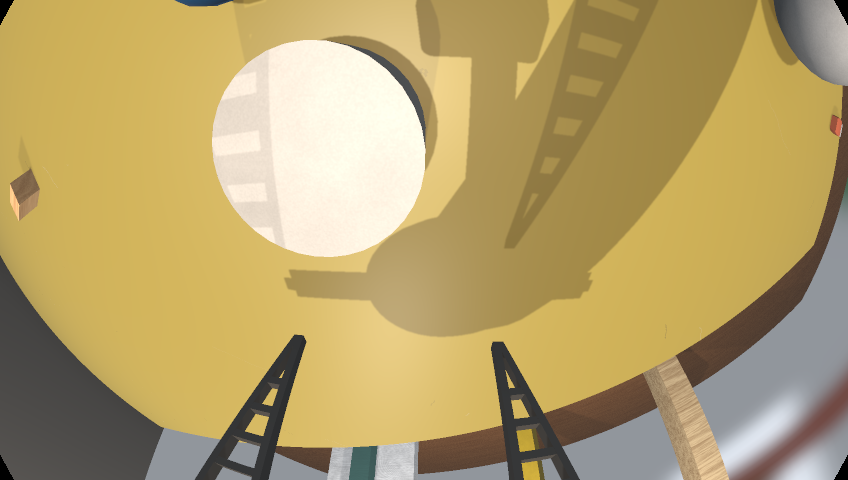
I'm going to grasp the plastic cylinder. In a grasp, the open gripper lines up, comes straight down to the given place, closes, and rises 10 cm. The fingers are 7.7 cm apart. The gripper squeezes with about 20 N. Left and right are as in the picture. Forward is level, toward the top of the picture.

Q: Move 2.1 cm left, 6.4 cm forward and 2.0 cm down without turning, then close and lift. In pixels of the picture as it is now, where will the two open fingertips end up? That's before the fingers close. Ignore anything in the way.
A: [235, 177] and [444, 170]

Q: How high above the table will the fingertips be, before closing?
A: 0.7 cm

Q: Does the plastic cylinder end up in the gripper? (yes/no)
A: yes

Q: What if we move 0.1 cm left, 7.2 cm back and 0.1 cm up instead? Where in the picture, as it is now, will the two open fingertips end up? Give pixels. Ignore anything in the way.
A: [339, 409] and [468, 414]
